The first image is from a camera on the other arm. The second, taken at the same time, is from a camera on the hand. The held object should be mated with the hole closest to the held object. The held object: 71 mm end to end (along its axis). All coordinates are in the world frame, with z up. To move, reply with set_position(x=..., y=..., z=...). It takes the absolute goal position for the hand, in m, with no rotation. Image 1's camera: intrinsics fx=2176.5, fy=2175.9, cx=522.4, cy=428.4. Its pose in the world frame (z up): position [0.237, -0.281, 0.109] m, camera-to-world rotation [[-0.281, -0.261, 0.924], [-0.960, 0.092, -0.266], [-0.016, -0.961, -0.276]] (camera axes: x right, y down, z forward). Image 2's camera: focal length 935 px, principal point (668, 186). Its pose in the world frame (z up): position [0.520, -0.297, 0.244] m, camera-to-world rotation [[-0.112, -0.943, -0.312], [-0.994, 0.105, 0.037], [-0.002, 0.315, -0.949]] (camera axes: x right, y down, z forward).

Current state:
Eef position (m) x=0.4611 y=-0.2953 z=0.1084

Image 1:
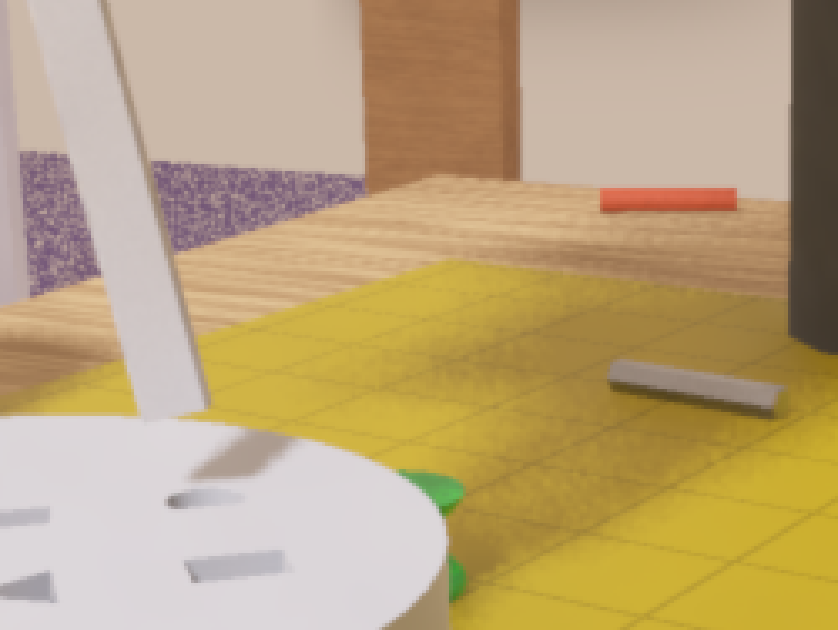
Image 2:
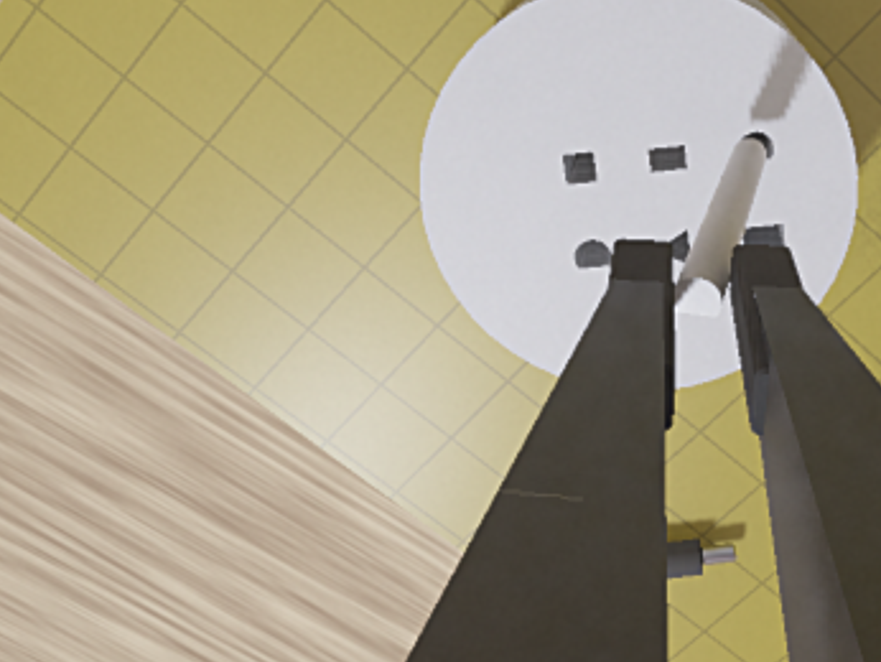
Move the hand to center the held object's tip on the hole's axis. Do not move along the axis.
set_position(x=0.4594, y=-0.2975, z=0.1084)
